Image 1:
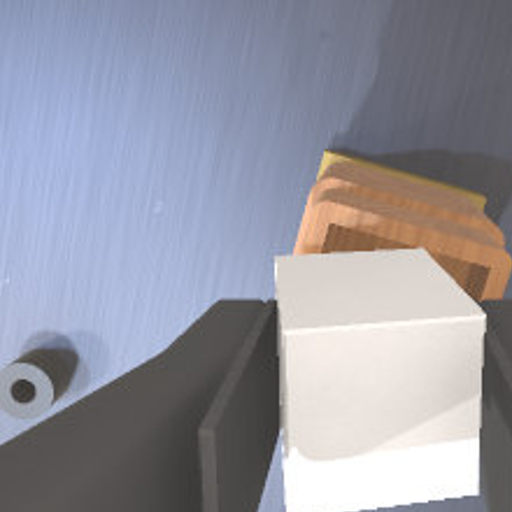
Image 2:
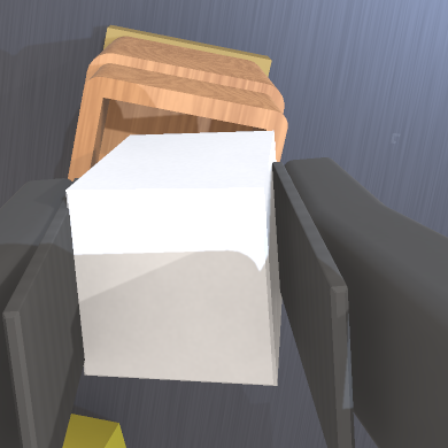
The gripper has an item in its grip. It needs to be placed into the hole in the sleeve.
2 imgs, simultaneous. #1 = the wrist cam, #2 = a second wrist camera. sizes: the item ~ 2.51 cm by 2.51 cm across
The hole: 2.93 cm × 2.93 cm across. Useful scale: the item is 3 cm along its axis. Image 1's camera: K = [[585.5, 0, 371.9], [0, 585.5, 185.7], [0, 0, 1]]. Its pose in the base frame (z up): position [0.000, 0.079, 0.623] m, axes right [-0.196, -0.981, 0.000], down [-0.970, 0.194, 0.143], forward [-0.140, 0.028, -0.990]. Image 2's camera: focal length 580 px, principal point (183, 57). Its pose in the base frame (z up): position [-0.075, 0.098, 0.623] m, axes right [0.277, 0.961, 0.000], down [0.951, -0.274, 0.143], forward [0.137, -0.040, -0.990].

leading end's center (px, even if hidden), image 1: (350, 321)
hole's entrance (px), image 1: (387, 322)
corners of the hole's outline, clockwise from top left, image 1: (329, 222), (491, 267), (441, 418), (286, 376)
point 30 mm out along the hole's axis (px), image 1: (393, 411)
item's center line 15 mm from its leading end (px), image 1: (366, 362)
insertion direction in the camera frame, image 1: [0.00, -0.14, 0.99]
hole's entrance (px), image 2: (169, 191)
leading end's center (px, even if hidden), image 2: (206, 202)
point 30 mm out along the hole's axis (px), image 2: (163, 279)
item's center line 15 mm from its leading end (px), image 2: (190, 238)
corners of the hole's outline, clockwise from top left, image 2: (103, 97), (266, 129), (232, 281), (74, 252)
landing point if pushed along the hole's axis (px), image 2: (205, 196)
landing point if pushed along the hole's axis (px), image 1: (350, 315)
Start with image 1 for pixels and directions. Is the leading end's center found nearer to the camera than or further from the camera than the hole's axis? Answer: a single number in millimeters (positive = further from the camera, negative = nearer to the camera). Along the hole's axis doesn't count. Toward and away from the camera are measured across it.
-1.3
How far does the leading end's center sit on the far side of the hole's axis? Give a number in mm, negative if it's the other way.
-1.3
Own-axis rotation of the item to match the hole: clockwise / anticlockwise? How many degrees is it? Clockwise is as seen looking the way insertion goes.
16° clockwise
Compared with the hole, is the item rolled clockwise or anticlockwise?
anticlockwise
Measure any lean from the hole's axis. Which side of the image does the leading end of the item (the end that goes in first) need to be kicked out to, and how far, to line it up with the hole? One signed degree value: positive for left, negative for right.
-11°
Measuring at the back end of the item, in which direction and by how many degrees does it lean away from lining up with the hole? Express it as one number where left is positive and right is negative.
-11°
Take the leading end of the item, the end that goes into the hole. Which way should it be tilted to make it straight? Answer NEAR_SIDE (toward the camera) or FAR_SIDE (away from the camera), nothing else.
FAR_SIDE
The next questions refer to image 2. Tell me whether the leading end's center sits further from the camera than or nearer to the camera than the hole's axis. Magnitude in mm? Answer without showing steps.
1.0 mm further
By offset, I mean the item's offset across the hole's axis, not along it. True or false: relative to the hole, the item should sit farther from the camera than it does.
False
